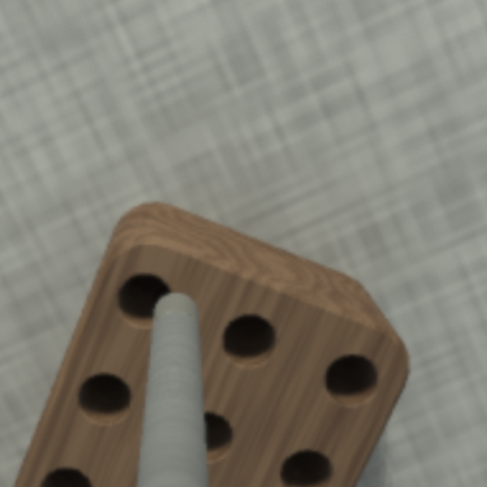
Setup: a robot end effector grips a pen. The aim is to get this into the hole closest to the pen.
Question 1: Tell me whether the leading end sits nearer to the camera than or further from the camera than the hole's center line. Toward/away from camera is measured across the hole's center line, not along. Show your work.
Leading end at [176, 312], hole at [145, 300]
Gap along the axis ≈ 27.2 mm
Pushed straight in, it lands at [176, 279]
Its miss has a component of 23.7 px nearer to the camera
Scale that way ≈ 4.19 px/mm
Offset = 23.7 / 4.19 = 5.7 mm
Final answer: Nearer
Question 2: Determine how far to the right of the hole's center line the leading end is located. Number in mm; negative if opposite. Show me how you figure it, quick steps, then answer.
Leading end at [176, 312], hole at [145, 300]
Gap along the axis ≈ 27.2 mm
Pushed straight in, it lands at [176, 279]
Its miss has a component of 30.0 px to the right
Scale that way ≈ 4.34 px/mm
Offset = 30.0 / 4.34 = 6.9 mm
Final answer: +6.9
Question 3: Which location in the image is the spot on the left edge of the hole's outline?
[118, 298]
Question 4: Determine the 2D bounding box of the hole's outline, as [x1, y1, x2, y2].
[118, 274, 172, 326]
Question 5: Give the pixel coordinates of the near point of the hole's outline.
[147, 274]
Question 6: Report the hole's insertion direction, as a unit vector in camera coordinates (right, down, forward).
[0.01, -0.25, 0.97]
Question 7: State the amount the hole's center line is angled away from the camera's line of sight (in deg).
16
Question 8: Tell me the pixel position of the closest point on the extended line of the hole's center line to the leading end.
[140, 336]
